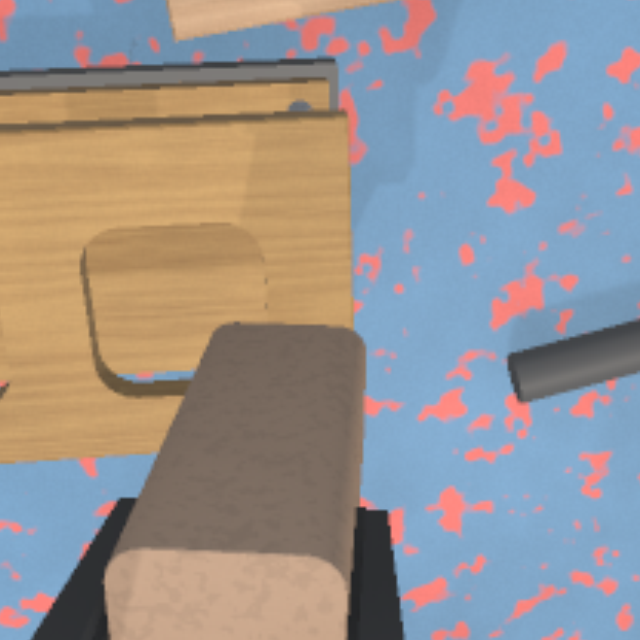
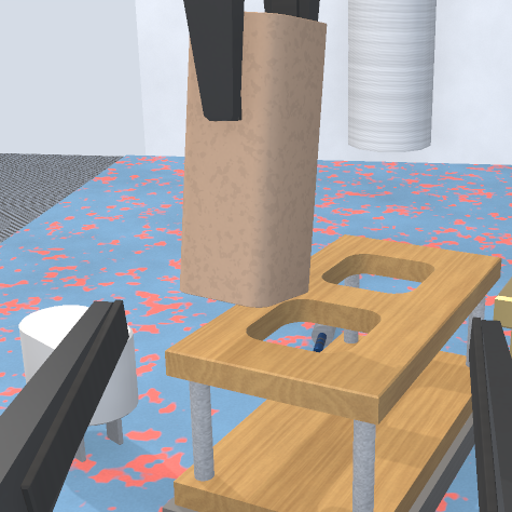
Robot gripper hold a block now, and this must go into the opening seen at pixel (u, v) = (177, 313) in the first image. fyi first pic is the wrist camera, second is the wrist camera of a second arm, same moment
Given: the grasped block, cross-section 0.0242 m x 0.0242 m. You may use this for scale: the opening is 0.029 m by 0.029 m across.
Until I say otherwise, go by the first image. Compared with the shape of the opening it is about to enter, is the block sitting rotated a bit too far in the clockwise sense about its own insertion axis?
Yes
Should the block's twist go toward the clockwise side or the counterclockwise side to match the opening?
counterclockwise
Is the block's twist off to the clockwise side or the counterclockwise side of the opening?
clockwise
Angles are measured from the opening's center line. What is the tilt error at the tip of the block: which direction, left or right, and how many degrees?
Right, 8.4°
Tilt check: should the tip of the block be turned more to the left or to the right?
left
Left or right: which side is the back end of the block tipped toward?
Left
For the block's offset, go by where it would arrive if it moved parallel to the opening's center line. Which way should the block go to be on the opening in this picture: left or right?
left
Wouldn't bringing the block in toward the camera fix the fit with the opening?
Yes
